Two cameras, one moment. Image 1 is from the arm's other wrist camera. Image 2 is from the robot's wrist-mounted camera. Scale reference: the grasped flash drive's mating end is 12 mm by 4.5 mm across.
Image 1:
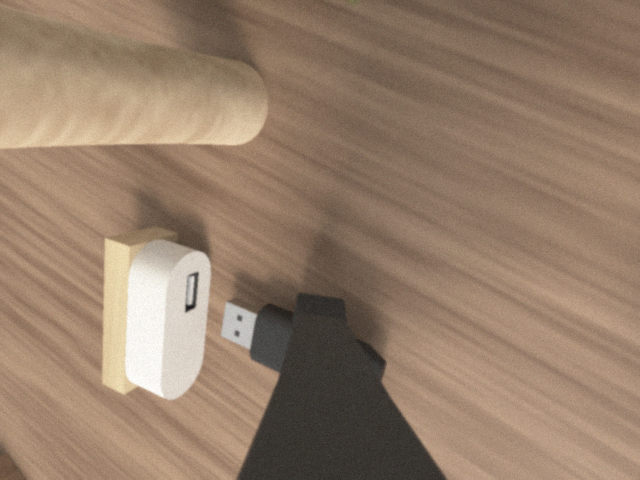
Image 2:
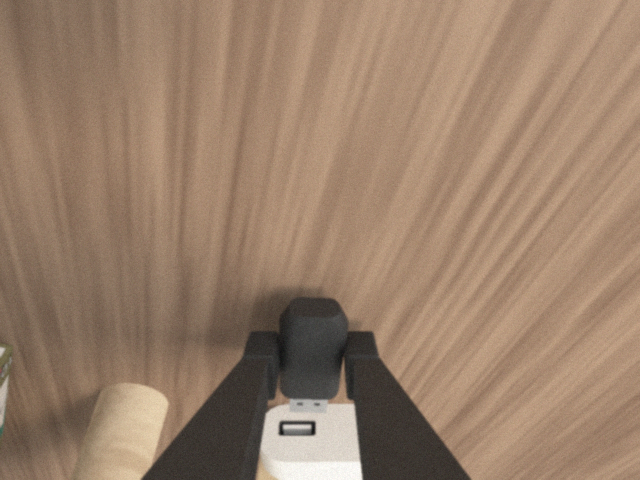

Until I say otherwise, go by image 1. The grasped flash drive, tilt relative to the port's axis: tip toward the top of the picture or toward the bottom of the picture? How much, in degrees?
3 degrees up
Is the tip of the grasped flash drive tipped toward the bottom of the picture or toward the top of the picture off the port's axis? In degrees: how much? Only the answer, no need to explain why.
3 degrees up
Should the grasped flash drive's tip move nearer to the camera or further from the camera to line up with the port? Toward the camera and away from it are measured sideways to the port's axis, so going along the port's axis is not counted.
Nearer
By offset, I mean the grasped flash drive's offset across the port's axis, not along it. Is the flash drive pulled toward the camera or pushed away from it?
pushed
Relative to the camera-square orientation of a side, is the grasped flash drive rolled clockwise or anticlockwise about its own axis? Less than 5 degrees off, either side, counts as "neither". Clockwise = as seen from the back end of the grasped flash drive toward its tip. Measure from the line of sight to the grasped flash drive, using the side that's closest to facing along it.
Anticlockwise
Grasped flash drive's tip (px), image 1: [227, 316]
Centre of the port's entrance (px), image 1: [191, 292]
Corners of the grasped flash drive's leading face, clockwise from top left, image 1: [225, 301], [234, 296], [229, 330], [220, 336]
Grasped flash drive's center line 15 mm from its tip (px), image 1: [268, 334]
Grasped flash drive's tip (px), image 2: [308, 406]
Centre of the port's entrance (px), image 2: [297, 428]
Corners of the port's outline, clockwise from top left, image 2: [279, 421], [314, 421], [314, 434], [279, 434]
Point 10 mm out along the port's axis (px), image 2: [296, 413]
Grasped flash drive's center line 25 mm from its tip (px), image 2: [310, 363]
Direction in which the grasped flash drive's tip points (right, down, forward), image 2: [-0.05, 0.74, 0.67]
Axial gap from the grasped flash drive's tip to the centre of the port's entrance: 14 mm
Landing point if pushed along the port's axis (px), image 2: [308, 426]
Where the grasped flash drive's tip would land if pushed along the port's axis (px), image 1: [192, 303]
